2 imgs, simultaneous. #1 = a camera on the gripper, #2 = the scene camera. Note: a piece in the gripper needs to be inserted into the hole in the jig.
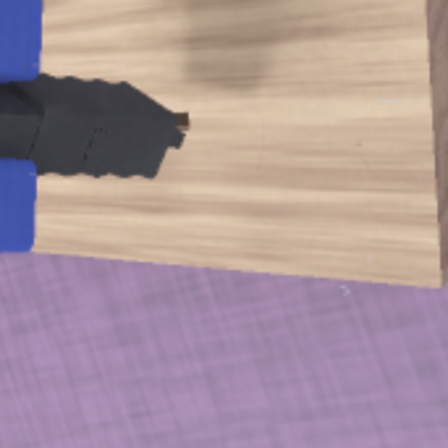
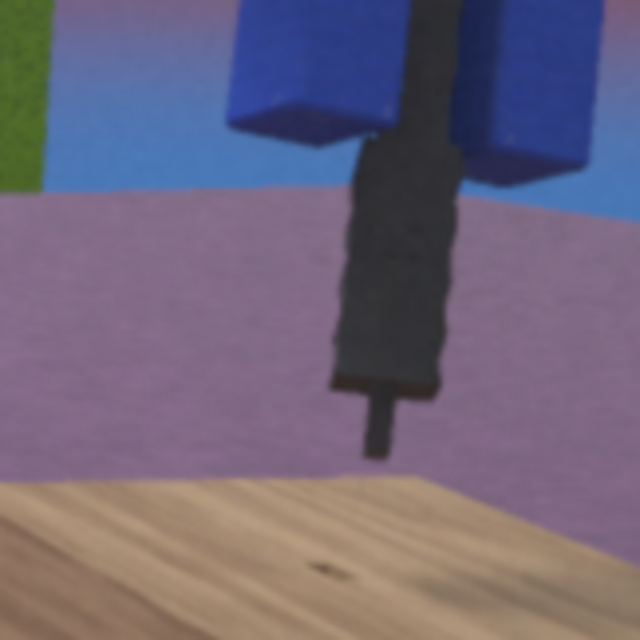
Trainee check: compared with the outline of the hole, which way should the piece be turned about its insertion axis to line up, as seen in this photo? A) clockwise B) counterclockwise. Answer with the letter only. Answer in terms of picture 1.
B

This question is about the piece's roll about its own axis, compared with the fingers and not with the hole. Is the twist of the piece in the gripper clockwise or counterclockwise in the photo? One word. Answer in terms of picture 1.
clockwise

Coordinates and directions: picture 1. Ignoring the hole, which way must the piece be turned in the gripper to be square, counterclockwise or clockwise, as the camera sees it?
It must be turned counterclockwise in the gripper.

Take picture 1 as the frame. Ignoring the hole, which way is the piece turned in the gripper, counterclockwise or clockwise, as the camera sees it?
It's turned clockwise in the gripper.

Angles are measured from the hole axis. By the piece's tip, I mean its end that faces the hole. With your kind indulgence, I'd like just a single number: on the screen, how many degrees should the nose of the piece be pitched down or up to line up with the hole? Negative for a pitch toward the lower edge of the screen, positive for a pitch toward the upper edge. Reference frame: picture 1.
+13°

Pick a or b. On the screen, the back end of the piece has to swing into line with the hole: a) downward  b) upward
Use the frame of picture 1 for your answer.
a

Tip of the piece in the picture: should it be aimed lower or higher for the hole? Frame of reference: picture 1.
higher

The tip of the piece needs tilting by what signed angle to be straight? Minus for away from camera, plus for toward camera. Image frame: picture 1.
-12°

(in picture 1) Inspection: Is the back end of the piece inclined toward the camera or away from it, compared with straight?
The back end is inclined 12° away from the camera.

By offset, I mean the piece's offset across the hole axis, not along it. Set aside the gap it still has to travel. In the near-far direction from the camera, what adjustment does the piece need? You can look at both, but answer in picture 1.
Move it farther from the camera.

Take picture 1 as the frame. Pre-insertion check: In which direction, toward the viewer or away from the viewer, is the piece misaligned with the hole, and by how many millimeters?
Toward the viewer, 6.1 mm
